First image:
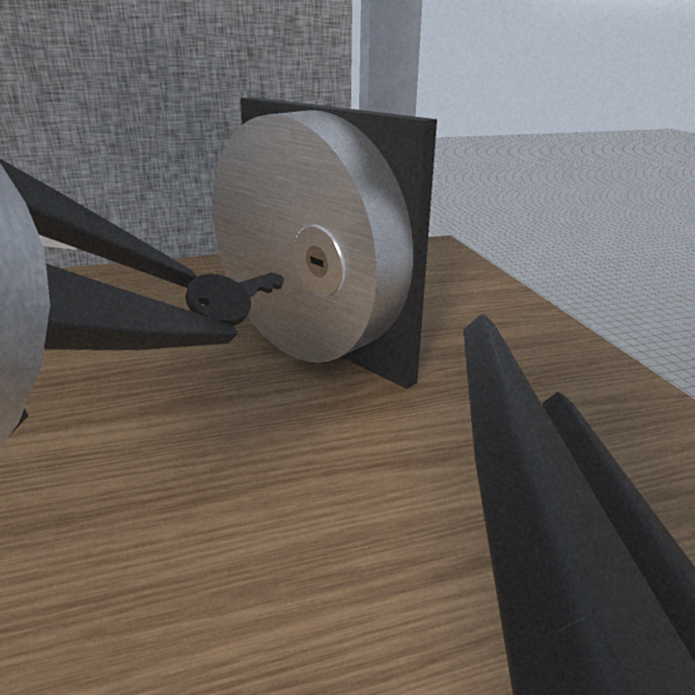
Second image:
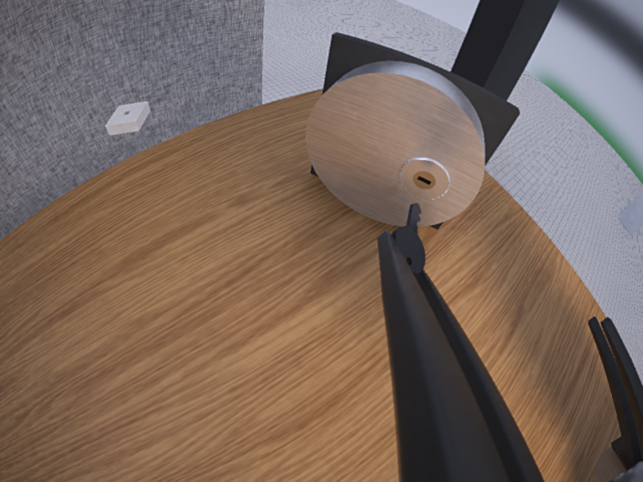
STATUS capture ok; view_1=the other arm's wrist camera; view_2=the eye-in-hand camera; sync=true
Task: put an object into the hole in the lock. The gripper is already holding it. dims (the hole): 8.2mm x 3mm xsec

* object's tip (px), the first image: (281, 279)
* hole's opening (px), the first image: (316, 261)
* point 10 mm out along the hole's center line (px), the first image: (298, 267)
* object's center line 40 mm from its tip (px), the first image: (200, 305)
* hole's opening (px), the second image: (424, 180)
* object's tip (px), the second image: (416, 204)
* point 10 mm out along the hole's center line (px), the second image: (421, 191)
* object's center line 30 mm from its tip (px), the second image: (409, 247)
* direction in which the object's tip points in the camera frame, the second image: [0.33, -0.77, 0.55]
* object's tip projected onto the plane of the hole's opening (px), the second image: (422, 183)
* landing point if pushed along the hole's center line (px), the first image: (316, 267)
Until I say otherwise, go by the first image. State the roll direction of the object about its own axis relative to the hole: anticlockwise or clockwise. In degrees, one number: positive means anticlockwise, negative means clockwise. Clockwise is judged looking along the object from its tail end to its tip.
-29
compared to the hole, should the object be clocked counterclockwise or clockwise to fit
counterclockwise
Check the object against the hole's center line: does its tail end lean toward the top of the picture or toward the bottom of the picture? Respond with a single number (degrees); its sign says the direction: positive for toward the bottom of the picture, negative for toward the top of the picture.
0
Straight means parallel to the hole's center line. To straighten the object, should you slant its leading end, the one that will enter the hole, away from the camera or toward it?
toward
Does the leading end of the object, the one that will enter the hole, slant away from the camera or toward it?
away
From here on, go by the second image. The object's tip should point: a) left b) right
b
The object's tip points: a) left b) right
a
